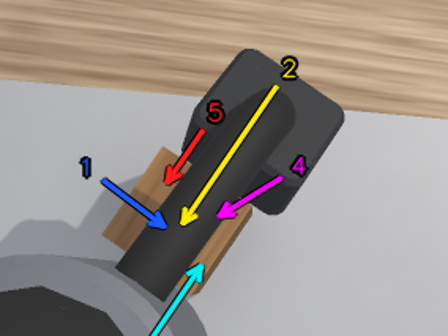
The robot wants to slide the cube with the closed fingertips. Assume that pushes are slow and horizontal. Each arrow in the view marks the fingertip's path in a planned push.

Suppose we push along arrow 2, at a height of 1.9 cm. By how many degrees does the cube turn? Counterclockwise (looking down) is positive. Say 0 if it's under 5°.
0

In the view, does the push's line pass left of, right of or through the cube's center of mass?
Through it

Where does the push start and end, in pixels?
From [276, 87] to [183, 222]
